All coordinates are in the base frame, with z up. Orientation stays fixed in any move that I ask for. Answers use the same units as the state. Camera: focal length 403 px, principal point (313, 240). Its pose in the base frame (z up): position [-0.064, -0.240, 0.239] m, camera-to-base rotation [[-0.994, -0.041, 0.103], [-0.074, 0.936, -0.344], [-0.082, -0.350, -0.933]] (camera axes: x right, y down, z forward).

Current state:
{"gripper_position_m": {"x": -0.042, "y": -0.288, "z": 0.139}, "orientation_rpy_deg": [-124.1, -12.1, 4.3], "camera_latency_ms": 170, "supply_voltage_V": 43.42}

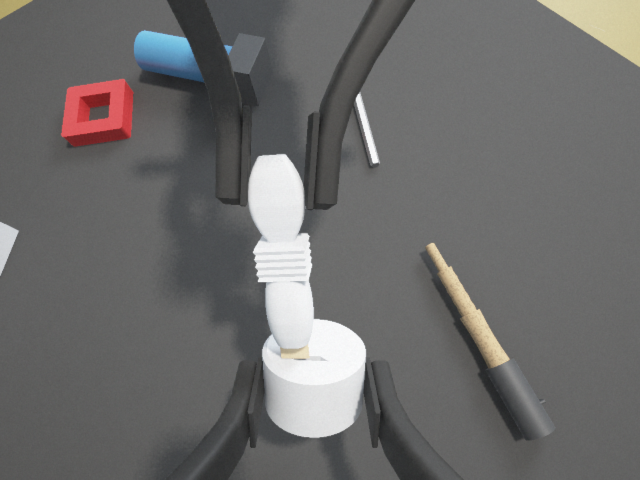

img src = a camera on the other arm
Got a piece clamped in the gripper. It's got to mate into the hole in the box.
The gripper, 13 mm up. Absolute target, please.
{"x": -0.042, "y": -0.288, "z": 0.152}
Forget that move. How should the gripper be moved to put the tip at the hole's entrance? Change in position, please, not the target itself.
{"x": -0.005, "y": 0.000, "z": -0.001}
